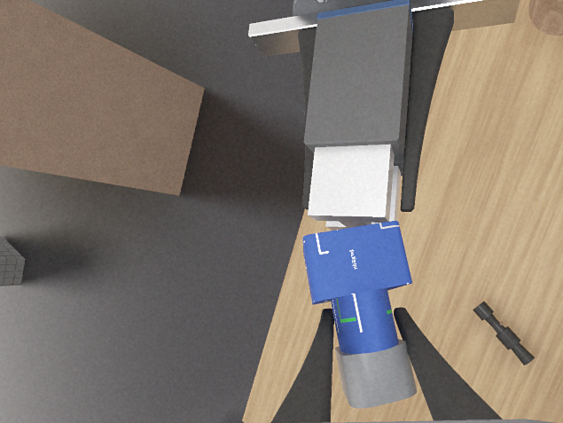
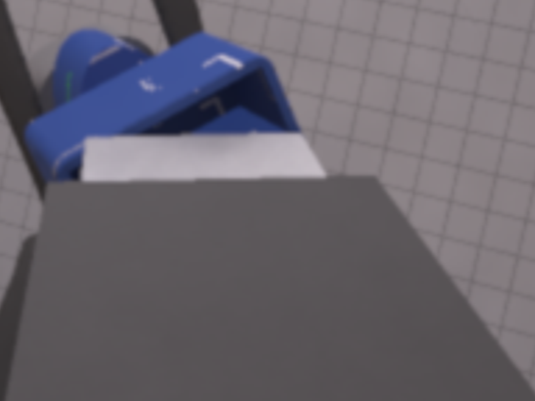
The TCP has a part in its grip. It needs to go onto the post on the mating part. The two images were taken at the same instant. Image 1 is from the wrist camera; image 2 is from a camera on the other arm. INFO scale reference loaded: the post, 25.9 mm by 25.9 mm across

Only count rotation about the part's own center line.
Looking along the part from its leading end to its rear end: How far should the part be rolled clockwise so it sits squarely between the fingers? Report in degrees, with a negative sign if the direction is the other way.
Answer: +6
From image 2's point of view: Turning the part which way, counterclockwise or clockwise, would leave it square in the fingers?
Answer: Clockwise
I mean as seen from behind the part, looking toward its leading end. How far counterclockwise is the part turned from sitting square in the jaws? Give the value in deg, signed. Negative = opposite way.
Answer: -6
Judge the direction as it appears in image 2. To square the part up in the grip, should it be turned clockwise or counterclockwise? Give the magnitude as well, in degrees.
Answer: Clockwise, 6°
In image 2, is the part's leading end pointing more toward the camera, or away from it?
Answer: Toward
